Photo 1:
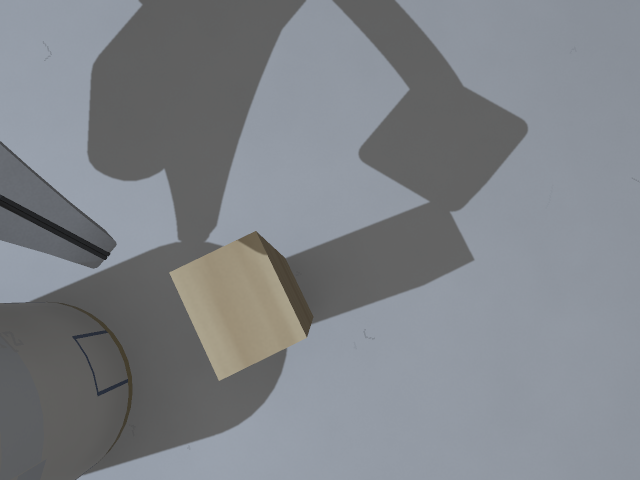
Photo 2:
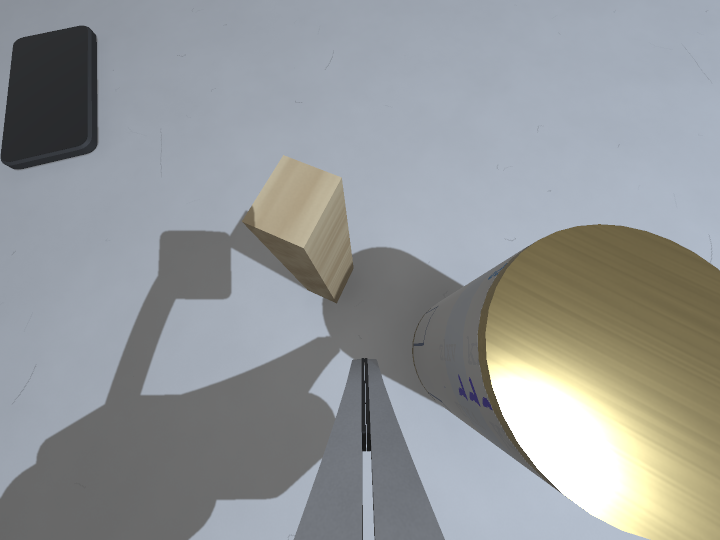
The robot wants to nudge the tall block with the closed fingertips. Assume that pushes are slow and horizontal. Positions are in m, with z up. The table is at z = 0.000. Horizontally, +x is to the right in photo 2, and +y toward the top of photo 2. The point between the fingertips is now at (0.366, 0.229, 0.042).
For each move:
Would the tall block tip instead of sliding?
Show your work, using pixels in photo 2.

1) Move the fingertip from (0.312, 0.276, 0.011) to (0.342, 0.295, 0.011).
Center of mass: (318, 253)
Path: (280, 286) to (328, 257)
The push is 0.011 m up, and the edge of the base is 0.013 m past the center of mass.
Tipping takes table friction over about 1.2, and most tables have less.
Answer: No
